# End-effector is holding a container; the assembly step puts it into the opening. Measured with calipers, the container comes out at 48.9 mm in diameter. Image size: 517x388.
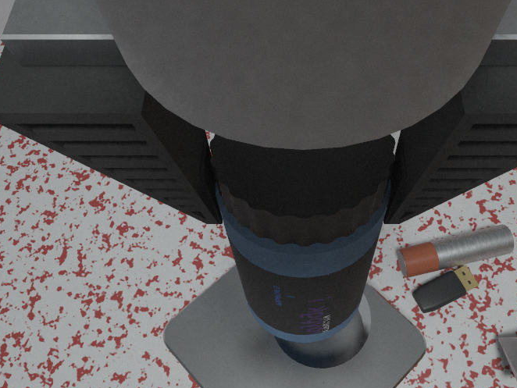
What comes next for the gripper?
Swing the container's back end 8 degrees toward the bottom of the picture, pivoting on its leading end. Move the container 9 mm to the right. Then slide it straight in.
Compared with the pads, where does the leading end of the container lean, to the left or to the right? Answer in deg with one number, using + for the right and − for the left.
0
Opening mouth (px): (320, 316)
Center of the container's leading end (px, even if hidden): (303, 288)
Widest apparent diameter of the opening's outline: 100 px
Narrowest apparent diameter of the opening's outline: 98 px
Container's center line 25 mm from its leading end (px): (303, 259)
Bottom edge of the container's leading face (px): (303, 339)
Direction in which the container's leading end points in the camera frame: [0.01, 0.51, 0.86]
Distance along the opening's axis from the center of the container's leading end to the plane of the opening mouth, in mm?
Can't tell exactly from nearly end-on: probably 38 to 61 mm. A look from the side would help.
